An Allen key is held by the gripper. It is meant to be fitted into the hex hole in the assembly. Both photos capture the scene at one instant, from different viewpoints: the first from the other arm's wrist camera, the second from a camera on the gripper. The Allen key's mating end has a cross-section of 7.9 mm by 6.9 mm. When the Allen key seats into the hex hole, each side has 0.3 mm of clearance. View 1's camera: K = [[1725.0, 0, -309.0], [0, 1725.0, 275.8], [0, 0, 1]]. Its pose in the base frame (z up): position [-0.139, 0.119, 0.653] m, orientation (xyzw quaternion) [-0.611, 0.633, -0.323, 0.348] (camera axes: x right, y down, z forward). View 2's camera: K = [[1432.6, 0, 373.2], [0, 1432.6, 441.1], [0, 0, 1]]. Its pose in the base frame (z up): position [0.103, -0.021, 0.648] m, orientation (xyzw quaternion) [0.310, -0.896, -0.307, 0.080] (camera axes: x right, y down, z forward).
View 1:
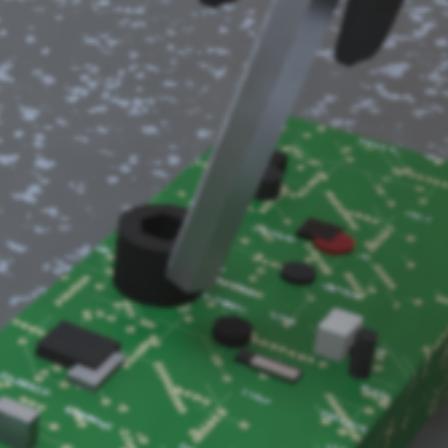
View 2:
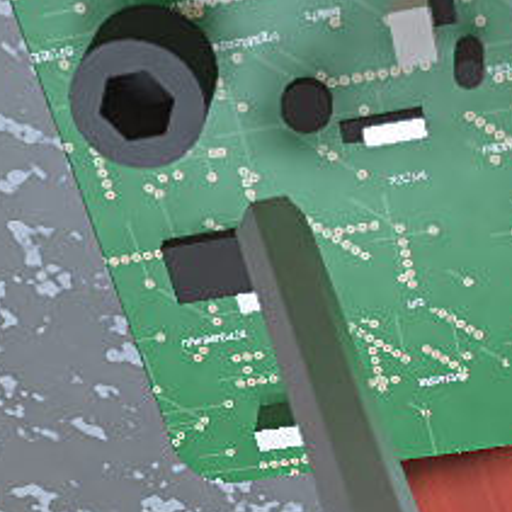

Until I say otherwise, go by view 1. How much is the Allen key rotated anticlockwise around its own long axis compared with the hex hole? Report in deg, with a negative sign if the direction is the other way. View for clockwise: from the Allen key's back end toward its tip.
-8
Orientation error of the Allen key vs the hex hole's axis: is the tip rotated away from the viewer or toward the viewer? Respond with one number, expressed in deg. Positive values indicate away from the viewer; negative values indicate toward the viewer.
16
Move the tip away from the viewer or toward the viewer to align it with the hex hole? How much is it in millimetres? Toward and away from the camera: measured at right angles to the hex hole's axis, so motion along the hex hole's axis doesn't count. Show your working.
View 1: tip at (190, 274), hex hole at (164, 227)
View 2: tip at (270, 221), hex hole at (136, 106)
Let g be the gap along the axis, d the offset away from view 1's camera, and s the offset to the right in view 1
s ≈ 4.7 mm
In view 1 it looks -6.6 mm out along the axis: 0.86 g + 0.52 d - 0.01 s = -6.6
In view 2 it looks 17.8 mm across the axis (right is positive): -0.88 d + 0.47 s = 17.8
Solving: g = 3.1 mm, d = -17.7 mm
Answer: 17.7 mm away
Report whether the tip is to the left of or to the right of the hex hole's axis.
right
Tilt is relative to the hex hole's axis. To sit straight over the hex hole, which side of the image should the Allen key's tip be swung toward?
Right
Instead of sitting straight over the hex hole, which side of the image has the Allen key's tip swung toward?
Left
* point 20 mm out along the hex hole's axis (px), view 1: (178, 114)
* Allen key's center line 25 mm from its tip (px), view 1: (238, 160)
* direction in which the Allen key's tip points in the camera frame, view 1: [-0.03, 0.62, 0.78]
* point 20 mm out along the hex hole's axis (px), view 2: (98, 193)
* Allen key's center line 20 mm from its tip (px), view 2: (310, 338)
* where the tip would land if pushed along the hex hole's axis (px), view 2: (273, 208)
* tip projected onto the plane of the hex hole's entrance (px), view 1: (188, 291)
